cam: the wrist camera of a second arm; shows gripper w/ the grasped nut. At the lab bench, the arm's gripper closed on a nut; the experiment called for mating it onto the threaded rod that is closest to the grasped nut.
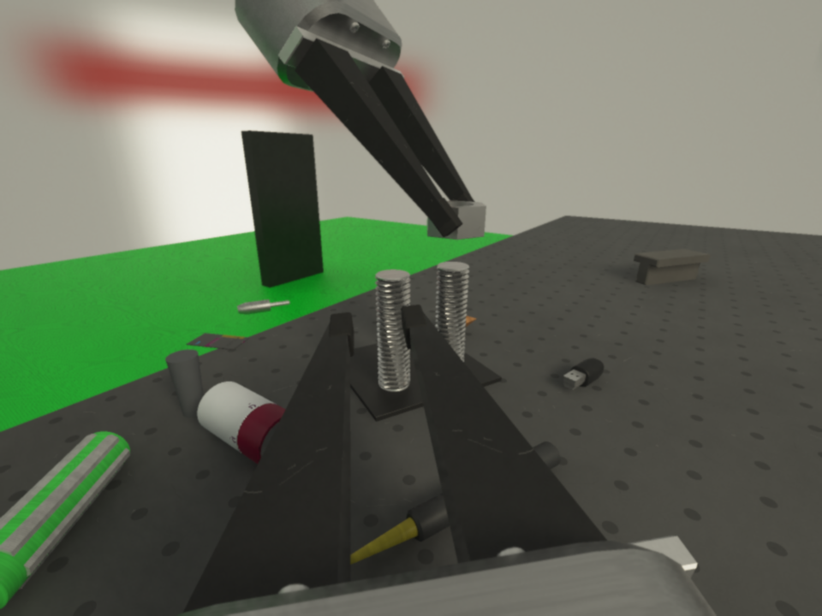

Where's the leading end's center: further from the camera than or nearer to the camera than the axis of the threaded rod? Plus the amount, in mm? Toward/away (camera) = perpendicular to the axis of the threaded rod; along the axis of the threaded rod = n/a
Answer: Can't tell exactly from this view: probably between 8 mm nearer and 2 mm further. I'd look again from closer, or from another side.
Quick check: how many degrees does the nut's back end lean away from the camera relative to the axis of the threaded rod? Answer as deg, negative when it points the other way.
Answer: 0
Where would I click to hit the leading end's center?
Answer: (454, 233)
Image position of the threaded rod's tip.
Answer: (453, 265)
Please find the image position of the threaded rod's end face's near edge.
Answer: (452, 269)
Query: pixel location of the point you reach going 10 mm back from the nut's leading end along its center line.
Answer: (455, 216)
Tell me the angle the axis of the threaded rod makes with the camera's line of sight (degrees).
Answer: 76
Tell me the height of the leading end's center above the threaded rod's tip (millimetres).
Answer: 19
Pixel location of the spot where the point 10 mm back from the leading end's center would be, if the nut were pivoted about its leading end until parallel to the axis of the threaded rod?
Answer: (455, 216)
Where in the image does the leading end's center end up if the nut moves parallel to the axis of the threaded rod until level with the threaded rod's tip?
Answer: (453, 265)
